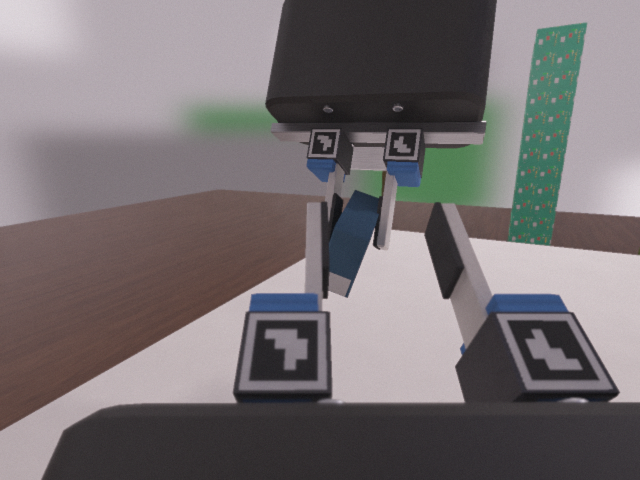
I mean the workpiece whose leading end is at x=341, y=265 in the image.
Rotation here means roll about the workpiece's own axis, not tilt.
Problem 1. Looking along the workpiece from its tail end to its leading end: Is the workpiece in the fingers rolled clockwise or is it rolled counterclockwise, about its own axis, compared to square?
Counterclockwise
